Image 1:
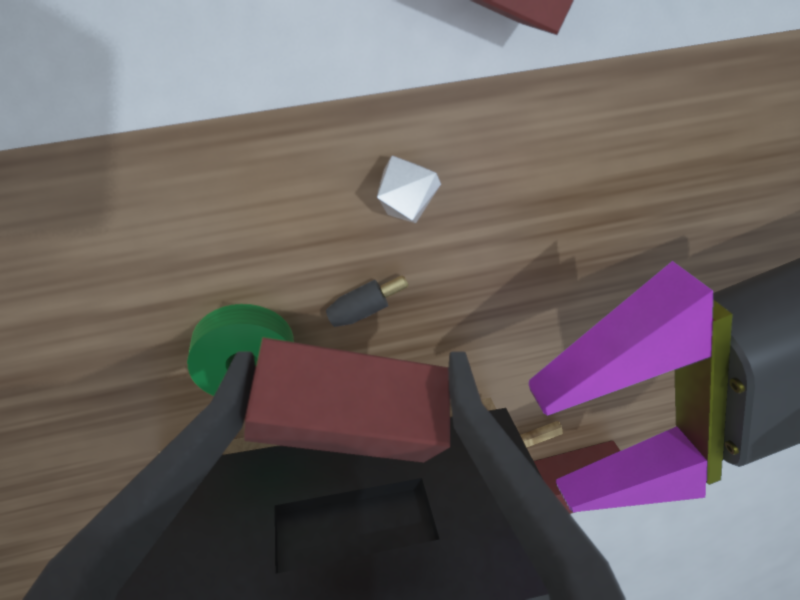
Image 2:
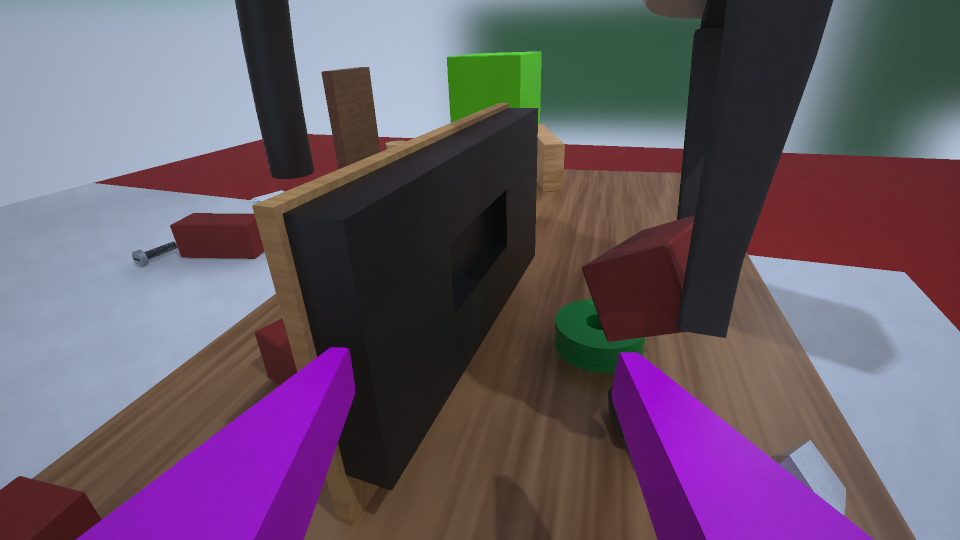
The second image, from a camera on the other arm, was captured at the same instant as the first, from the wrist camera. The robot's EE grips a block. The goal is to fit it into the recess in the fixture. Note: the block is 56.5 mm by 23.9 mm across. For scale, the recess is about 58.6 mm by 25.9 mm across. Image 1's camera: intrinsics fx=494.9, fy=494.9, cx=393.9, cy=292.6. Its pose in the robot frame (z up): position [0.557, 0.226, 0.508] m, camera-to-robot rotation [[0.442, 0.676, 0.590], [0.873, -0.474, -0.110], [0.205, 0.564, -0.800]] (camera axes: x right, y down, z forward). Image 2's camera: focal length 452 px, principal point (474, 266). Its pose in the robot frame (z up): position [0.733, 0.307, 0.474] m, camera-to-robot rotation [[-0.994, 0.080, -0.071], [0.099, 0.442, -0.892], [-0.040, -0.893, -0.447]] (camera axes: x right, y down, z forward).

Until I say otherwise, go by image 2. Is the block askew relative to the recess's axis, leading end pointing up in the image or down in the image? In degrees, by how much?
19.7° down
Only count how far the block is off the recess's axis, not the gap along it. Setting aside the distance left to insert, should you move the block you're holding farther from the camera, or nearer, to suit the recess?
Nearer
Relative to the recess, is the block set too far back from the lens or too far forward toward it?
Too far back from the lens, 4 mm.
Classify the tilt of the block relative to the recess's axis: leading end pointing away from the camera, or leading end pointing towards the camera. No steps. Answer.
away
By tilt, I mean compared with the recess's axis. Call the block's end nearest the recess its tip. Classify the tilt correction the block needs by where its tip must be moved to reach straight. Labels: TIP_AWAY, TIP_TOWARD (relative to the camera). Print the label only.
TIP_TOWARD
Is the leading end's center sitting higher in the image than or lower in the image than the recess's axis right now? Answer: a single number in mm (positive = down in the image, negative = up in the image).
6
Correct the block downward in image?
No
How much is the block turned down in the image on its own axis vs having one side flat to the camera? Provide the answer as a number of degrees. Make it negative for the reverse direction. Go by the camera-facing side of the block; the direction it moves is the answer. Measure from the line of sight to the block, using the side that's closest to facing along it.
11.0
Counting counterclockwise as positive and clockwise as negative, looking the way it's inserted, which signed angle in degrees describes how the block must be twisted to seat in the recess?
11.8°
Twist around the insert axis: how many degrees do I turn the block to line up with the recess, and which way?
11.8°, counterclockwise
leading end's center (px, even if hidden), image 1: (341, 414)
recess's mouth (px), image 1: (354, 521)
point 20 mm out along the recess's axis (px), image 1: (352, 490)
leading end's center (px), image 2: (625, 279)
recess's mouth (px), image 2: (483, 245)
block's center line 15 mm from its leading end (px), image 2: (668, 269)
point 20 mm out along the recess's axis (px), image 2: (535, 251)
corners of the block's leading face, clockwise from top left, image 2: (582, 269), (639, 233), (657, 286), (605, 338)
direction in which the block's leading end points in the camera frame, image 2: [-0.73, 0.23, 0.64]
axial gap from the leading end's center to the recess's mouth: 52 mm
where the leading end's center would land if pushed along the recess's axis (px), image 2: (484, 260)
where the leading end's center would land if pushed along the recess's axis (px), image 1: (349, 505)
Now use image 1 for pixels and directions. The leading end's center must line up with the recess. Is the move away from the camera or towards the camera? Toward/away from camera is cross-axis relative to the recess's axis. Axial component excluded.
towards
